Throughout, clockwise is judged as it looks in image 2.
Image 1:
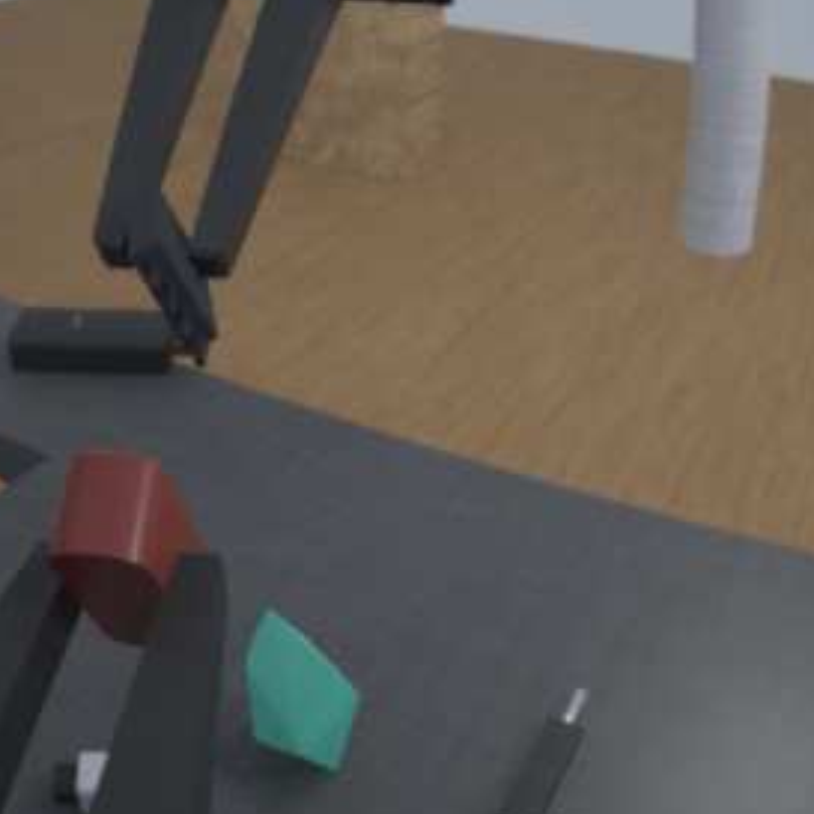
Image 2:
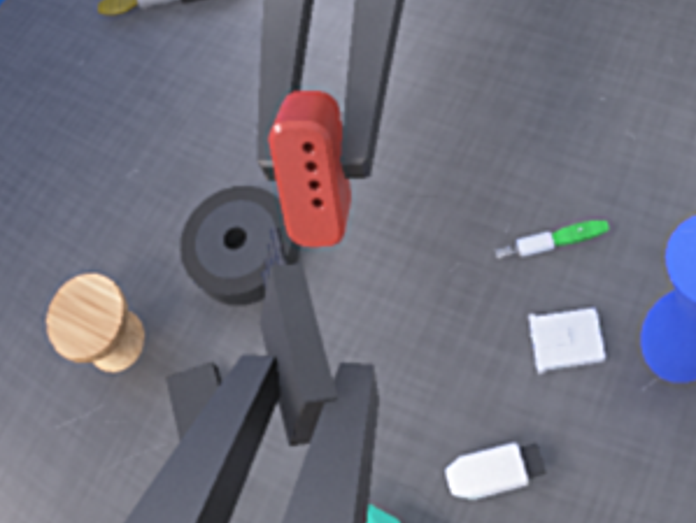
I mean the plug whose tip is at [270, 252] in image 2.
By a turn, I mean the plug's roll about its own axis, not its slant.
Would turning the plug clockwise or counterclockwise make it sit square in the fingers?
counterclockwise
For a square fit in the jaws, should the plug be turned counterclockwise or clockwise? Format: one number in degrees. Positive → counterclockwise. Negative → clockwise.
24
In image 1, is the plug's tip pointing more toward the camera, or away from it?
toward
